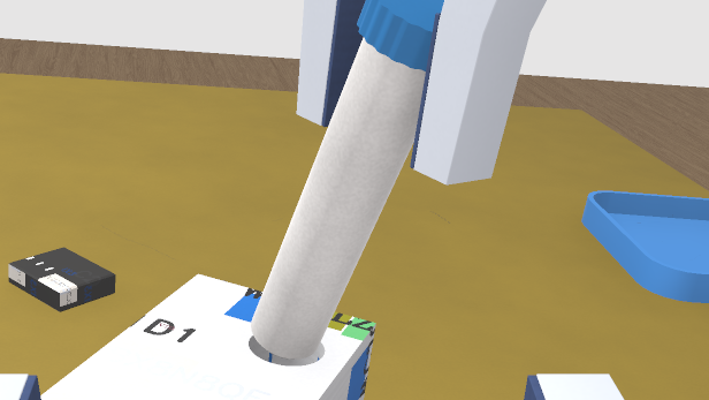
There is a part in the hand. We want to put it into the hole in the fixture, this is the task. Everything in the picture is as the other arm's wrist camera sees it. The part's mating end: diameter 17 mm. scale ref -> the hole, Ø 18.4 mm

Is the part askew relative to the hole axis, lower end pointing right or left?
left
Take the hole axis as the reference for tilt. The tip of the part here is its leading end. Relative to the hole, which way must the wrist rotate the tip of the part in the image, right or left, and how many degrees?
Right, 12 degrees
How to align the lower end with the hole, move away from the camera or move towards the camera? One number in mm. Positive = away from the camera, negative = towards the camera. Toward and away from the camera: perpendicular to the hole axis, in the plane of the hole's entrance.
-0.4
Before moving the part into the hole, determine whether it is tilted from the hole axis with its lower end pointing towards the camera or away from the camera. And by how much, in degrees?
away, 15°
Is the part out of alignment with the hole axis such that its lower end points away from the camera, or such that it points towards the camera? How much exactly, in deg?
away, 15°
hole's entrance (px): [286, 346]
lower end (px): [284, 335]
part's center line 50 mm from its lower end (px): [355, 168]
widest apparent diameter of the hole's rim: 77 px
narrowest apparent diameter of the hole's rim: 37 px
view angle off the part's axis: 48°
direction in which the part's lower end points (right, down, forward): [-0.30, 0.73, 0.62]
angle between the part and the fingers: 19°
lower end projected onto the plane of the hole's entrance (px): [282, 345]
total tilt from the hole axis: 19°
